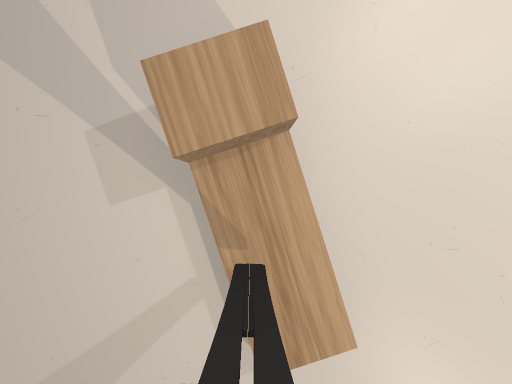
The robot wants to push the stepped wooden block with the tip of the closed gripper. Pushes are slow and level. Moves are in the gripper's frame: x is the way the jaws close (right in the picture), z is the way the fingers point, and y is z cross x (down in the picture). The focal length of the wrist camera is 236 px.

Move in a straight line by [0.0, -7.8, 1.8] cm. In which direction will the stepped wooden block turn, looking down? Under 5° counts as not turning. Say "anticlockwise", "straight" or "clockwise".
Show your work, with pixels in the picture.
The push goes from [249, 266] to [253, 106].
In the picture, it goes mostly up.
The center of mass is at [253, 190].
The push's line passes through the center of mass.
Pushing up, through the center of mass, slides it with almost no turn.
Answer: straight
